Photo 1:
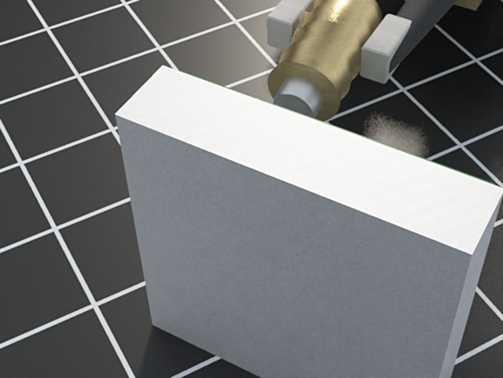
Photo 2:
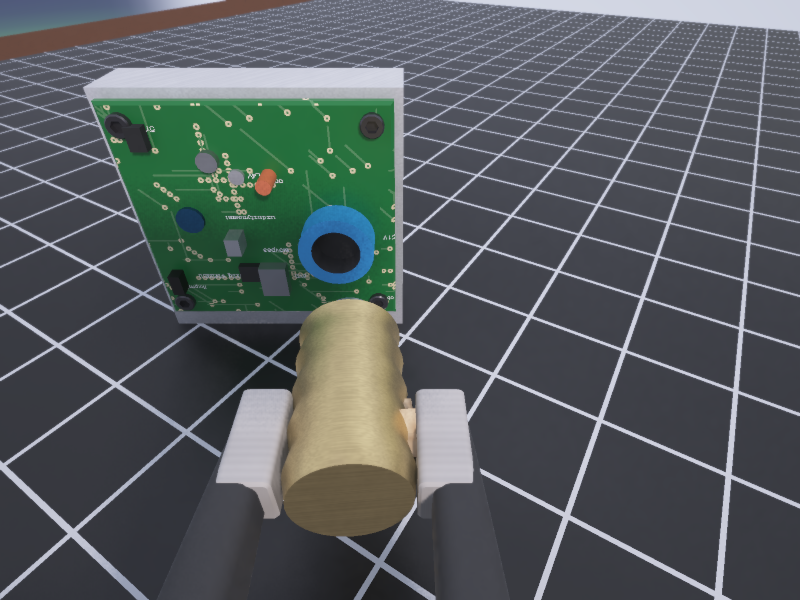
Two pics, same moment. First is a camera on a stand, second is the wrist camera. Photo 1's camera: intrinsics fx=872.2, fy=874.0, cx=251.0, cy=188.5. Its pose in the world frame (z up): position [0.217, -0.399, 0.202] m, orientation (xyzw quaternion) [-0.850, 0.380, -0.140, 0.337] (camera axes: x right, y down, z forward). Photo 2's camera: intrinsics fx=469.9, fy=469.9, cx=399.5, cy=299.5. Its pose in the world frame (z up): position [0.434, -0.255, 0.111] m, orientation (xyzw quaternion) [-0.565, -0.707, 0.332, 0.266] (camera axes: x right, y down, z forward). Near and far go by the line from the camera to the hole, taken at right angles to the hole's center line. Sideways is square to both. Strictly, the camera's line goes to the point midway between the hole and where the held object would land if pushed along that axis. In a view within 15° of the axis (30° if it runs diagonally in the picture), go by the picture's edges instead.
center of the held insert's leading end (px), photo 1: (293, 110)
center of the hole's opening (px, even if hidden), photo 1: (264, 185)
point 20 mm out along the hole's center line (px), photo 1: (299, 137)
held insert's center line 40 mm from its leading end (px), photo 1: (343, 23)
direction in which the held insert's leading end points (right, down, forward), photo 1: [-0.41, 0.71, -0.57]
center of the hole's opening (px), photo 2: (336, 253)
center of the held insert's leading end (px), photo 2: (350, 318)
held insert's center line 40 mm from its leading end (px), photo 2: (350, 469)
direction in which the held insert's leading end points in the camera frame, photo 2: [-0.09, -0.59, 0.80]
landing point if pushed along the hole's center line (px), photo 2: (358, 251)
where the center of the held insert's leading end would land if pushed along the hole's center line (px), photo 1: (243, 174)
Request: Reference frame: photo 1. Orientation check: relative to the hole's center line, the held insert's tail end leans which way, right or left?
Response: left
